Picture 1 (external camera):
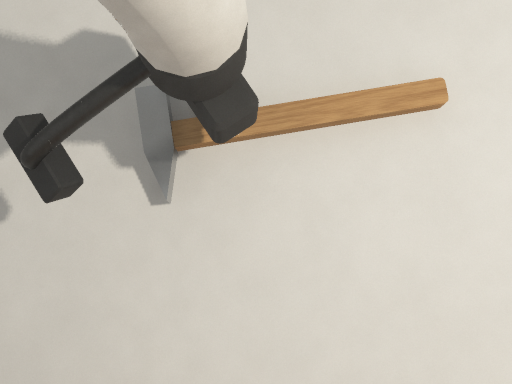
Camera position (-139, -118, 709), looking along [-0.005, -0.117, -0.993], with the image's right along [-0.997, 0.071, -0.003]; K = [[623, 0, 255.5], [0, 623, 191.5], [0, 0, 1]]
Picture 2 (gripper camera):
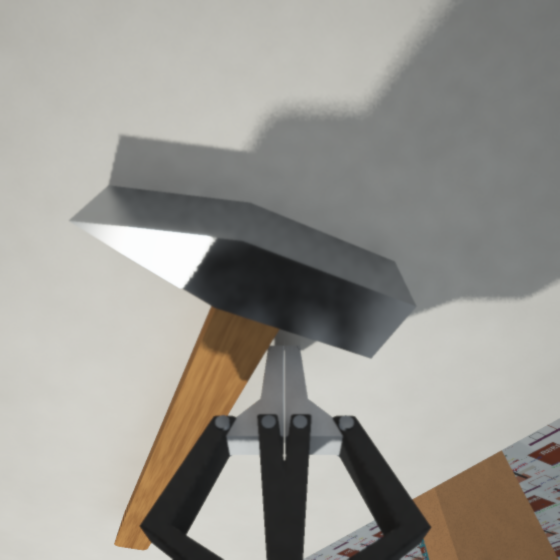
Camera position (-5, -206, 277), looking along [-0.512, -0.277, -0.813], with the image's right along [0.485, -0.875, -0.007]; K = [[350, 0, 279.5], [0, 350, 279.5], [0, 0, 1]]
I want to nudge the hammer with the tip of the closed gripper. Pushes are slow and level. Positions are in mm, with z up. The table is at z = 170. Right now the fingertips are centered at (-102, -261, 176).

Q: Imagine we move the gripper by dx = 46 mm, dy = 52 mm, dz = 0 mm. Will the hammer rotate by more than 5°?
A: Yes.
